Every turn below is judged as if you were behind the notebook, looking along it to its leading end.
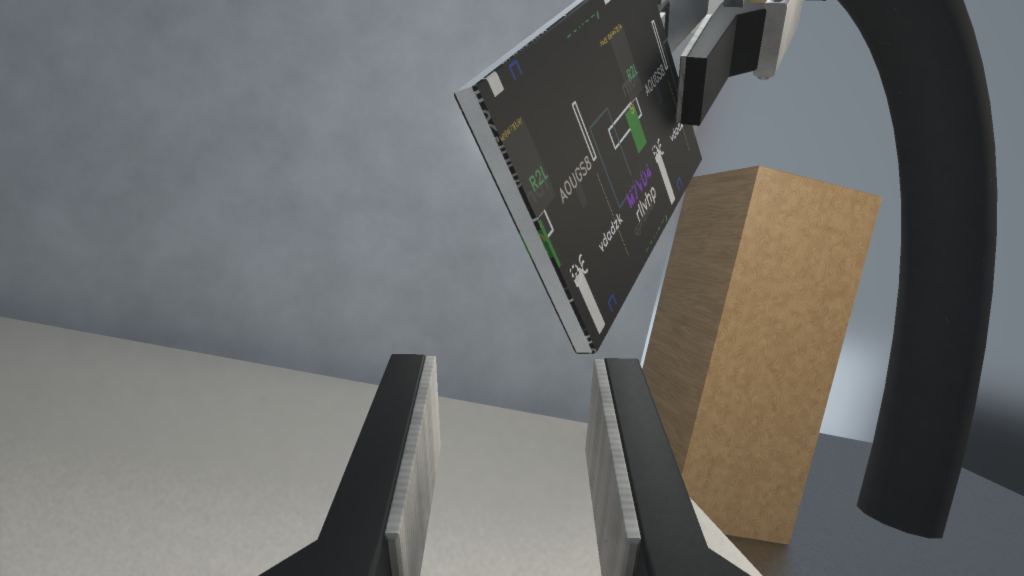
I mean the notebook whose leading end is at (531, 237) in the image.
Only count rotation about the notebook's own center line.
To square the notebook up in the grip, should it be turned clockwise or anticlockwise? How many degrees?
21° anticlockwise
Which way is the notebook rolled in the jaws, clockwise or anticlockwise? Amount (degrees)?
21° clockwise
